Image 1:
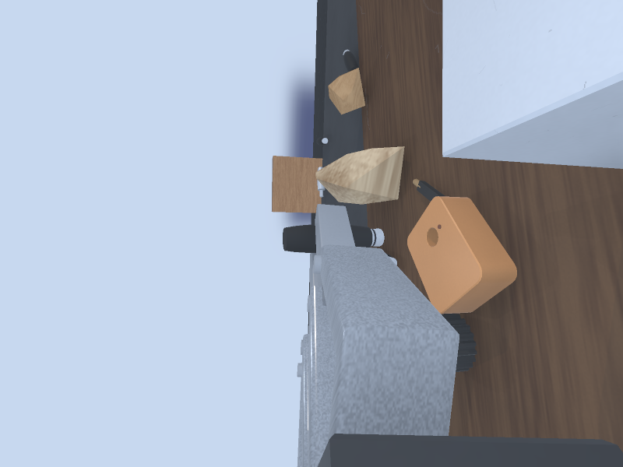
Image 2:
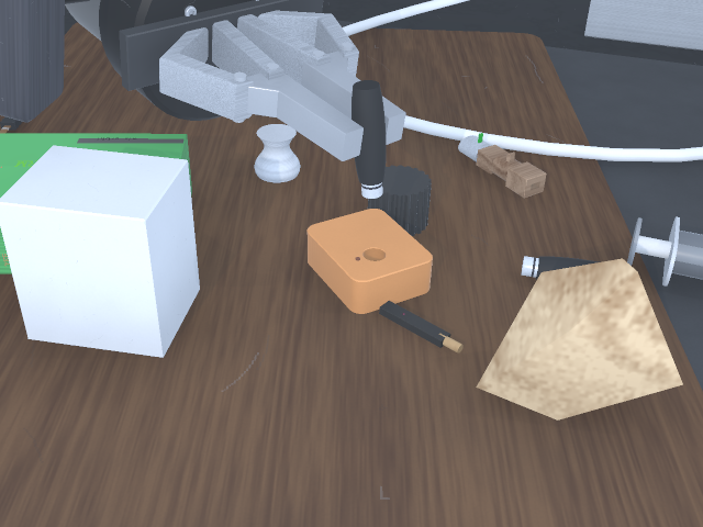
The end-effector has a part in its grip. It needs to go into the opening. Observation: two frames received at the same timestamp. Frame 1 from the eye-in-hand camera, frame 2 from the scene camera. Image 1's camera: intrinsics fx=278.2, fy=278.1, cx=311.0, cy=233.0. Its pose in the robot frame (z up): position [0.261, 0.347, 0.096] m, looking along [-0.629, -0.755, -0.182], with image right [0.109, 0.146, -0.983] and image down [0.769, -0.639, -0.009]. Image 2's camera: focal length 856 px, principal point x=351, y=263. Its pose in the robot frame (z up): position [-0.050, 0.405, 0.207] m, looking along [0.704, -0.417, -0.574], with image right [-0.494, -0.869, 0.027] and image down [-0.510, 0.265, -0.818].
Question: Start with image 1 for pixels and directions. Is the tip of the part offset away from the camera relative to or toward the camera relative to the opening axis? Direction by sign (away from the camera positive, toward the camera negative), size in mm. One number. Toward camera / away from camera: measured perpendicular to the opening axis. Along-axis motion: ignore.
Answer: -2.0
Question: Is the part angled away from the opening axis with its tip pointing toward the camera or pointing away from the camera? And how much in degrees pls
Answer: Away, 5 deg
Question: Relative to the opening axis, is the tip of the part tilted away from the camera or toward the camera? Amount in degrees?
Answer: Away, 5 deg
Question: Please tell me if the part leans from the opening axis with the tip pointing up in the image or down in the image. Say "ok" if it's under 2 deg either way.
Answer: ok
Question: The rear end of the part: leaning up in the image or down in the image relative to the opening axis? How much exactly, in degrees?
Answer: Down, 1 deg
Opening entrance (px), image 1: x=431, y=237
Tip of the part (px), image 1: x=379, y=237
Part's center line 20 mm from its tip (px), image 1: x=338, y=238
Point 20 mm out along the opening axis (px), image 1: x=392, y=236
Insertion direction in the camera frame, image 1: [0.98, 0.01, 0.18]
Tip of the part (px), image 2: x=372, y=193
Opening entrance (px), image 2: x=374, y=254
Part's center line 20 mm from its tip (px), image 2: x=369, y=145
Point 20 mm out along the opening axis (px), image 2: x=376, y=211
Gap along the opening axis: 27.2 mm
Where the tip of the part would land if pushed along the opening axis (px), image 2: x=369, y=253
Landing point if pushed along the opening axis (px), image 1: x=434, y=237
